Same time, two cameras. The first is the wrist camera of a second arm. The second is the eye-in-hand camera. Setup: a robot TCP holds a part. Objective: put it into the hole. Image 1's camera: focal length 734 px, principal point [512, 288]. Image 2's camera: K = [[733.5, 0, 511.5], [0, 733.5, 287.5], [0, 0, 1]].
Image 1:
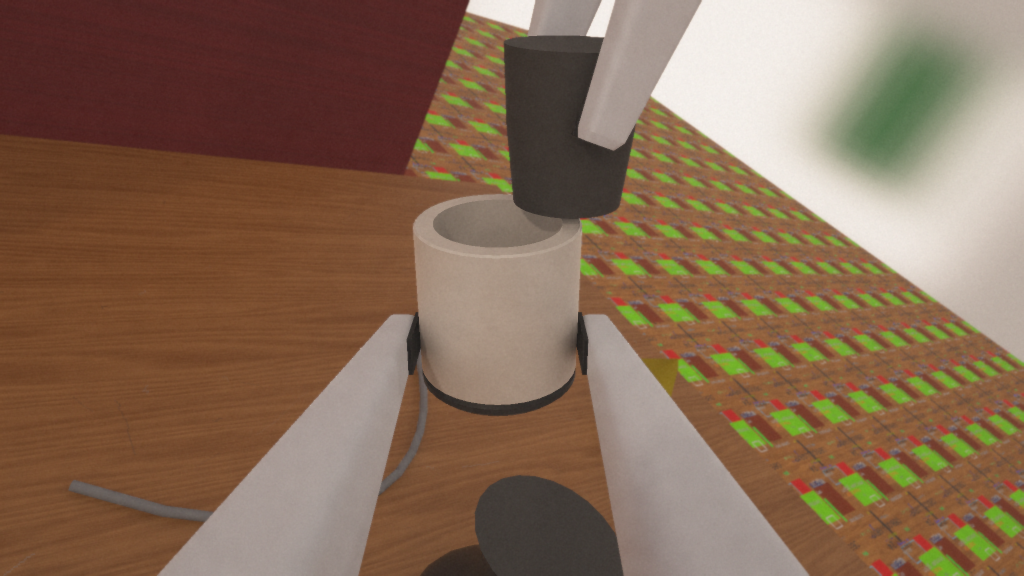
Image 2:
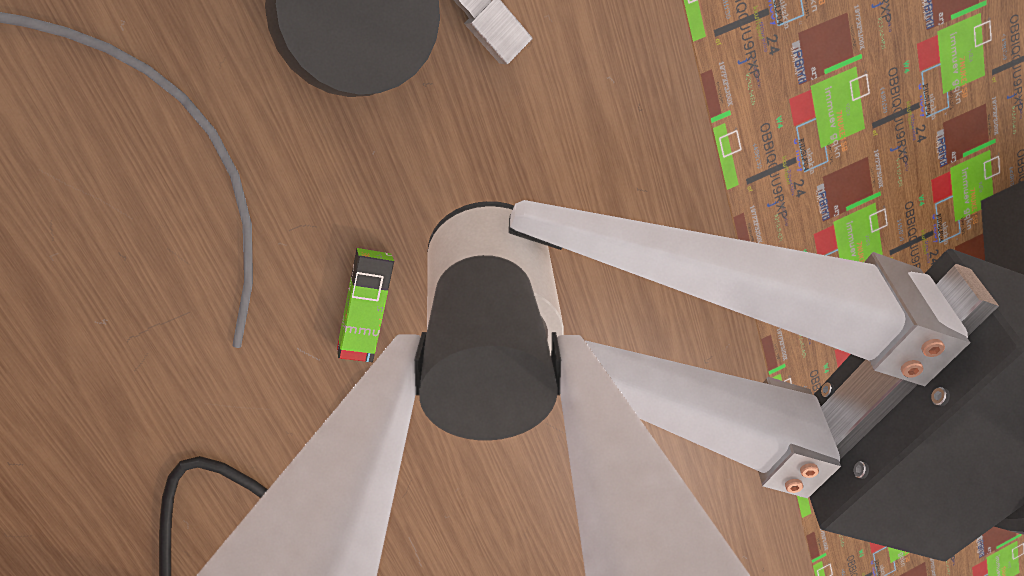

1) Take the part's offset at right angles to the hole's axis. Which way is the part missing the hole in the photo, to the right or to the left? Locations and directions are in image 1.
It's missing it to the right.

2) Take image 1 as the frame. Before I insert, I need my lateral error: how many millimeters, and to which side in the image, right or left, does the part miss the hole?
13.7 mm, right

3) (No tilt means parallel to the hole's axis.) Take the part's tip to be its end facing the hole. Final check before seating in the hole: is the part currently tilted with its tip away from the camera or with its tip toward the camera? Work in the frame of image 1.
It is tilted with its tip 2° toward the camera.

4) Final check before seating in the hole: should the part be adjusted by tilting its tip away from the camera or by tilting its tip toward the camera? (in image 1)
It should be adjusted by tilting its tip 2° away from the camera.

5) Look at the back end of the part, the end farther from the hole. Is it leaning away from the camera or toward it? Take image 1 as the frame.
Away

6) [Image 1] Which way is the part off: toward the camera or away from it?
Away from the camera, 8.3 mm.

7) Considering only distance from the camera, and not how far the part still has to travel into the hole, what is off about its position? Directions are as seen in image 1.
It is too far from the camera

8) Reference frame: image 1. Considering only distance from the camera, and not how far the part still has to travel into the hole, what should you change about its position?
Move it closer to the camera
